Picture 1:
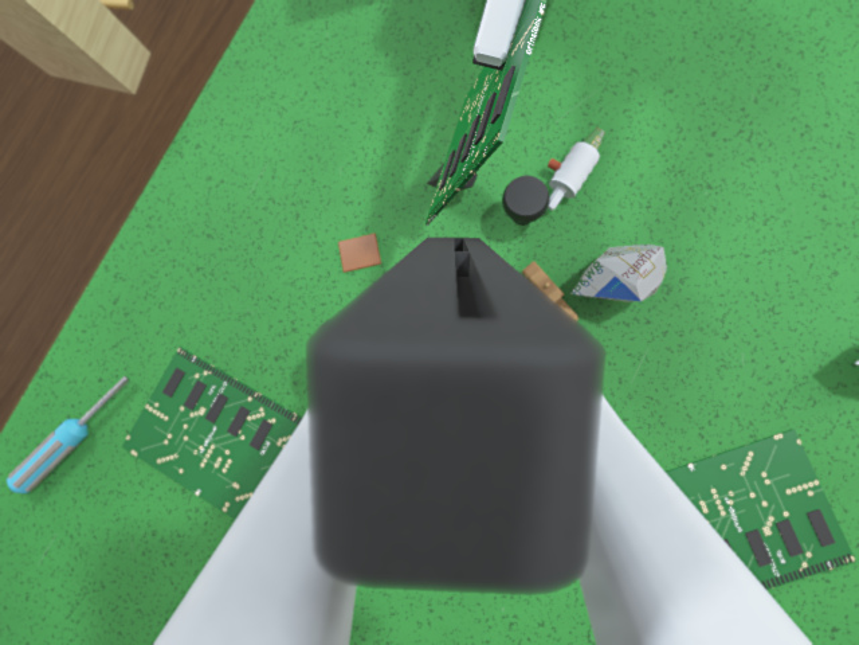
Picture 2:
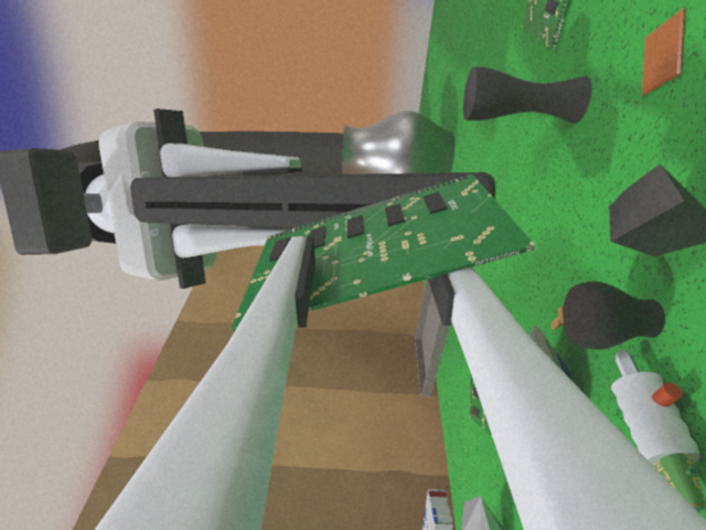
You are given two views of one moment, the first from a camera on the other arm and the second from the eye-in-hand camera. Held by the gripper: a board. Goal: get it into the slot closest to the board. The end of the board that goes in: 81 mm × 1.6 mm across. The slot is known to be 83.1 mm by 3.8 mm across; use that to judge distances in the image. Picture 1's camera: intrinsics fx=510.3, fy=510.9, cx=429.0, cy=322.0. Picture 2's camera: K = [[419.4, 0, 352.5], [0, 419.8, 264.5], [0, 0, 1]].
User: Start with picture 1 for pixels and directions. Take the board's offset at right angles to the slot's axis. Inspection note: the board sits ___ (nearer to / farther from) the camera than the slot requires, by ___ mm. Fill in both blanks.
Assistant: Farther from, 2.3 mm
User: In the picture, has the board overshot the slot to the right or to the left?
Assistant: It has overshot to the left.
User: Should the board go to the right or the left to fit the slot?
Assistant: It should go to the right.
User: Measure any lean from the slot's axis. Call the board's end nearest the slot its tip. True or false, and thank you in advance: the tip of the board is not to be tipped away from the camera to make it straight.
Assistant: False
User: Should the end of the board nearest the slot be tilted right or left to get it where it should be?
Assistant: right
